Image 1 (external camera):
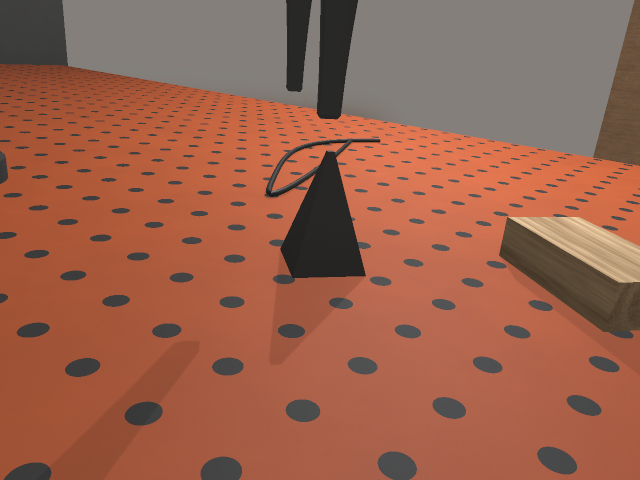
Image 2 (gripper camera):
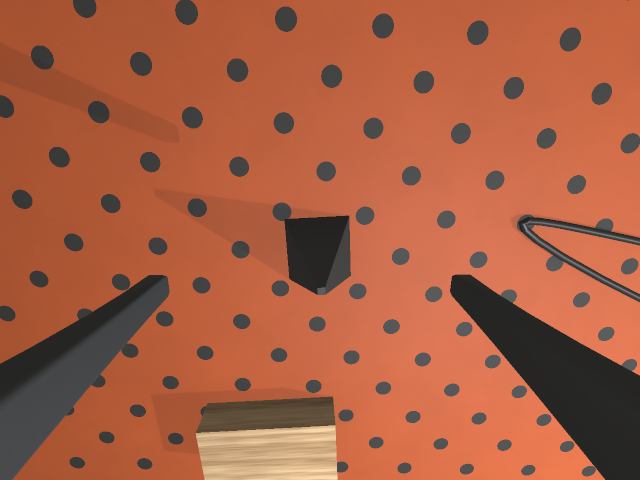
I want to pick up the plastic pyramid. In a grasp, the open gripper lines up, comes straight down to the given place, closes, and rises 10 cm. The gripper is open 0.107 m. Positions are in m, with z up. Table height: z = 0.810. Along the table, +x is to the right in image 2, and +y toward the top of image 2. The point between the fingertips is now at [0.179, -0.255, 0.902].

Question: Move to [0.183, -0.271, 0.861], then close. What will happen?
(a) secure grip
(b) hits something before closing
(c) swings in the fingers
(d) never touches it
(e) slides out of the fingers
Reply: a

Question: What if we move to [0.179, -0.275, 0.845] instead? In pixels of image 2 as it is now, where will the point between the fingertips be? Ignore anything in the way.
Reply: [311, 275]

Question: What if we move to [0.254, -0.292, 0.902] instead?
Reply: [492, 364]

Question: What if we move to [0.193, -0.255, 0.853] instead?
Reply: [339, 244]

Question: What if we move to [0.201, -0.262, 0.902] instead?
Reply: [369, 300]

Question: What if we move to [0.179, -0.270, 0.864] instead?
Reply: [311, 280]

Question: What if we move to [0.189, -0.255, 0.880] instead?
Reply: [334, 264]

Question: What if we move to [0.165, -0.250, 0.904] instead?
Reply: [274, 274]

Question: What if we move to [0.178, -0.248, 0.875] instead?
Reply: [309, 245]
